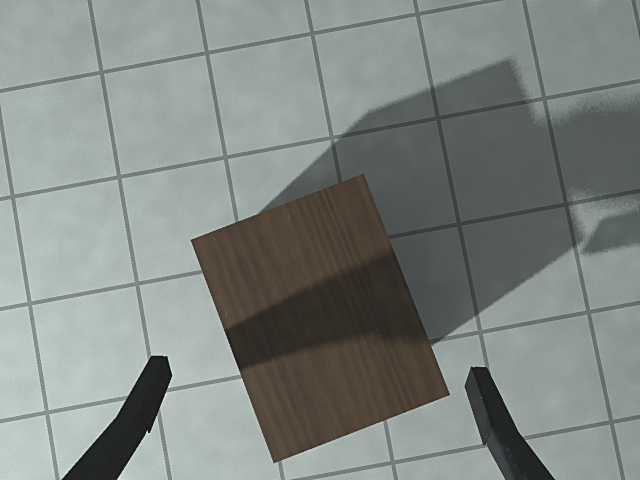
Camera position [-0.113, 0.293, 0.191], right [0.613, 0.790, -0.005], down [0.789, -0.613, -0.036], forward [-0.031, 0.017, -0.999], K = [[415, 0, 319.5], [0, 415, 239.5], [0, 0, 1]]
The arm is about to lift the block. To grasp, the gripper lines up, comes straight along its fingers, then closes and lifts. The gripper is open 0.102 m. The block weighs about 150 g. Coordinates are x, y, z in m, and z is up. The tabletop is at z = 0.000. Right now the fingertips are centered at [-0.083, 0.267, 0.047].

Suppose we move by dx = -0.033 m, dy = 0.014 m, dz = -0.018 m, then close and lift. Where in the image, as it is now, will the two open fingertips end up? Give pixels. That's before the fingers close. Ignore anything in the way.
[166, 263] and [427, 272]

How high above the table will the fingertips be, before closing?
0.029 m

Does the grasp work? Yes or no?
Yes

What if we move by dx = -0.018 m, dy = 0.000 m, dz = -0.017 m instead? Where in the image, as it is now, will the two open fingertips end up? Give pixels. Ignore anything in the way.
[158, 317] and [423, 326]

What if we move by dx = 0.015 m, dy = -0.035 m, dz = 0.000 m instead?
[115, 463] and [414, 474]
